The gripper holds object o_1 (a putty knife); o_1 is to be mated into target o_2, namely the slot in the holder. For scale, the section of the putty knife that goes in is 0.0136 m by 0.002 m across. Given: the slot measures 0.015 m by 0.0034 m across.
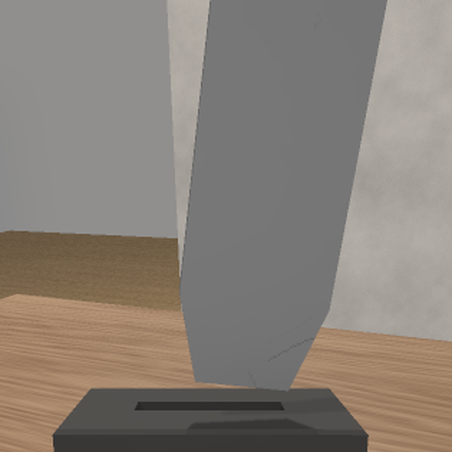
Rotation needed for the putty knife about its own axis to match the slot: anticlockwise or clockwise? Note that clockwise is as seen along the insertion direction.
Clockwise
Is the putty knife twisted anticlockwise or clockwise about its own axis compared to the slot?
Anticlockwise
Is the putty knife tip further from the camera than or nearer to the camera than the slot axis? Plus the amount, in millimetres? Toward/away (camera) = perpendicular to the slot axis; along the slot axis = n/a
Nearer, 4 mm
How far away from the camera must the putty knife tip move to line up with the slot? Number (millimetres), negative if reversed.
4
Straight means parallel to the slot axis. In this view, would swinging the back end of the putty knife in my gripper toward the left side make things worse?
No
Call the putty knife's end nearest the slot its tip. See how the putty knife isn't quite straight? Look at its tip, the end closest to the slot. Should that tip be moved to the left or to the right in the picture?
Right
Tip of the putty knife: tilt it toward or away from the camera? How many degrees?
Toward, 2°
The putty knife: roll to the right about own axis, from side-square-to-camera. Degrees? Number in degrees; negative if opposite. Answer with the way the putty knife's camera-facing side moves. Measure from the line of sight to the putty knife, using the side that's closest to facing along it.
10
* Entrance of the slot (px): [209, 406]
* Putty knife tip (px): [241, 385]
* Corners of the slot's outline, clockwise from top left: [138, 401], [280, 401], [284, 410], [134, 410]
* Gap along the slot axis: 3 mm
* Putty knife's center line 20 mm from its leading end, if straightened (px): [245, 157]
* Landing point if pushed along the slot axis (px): [240, 416]
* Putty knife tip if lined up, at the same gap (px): [209, 376]
